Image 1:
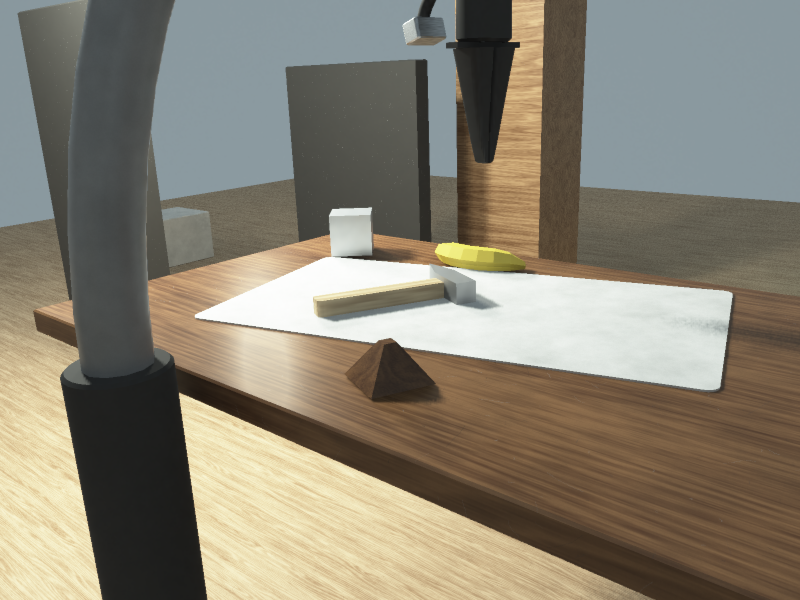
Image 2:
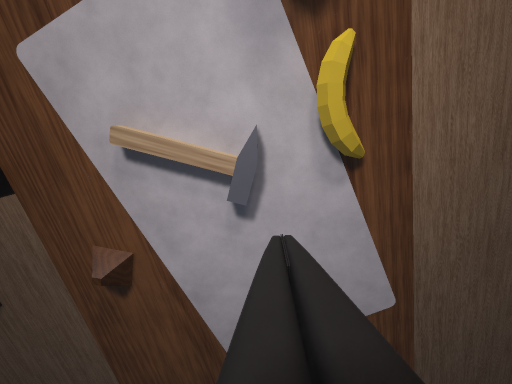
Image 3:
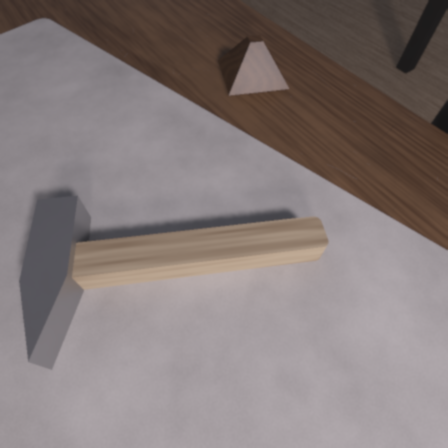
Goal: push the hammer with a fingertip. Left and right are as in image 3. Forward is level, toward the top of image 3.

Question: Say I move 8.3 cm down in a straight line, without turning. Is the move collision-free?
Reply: Yes
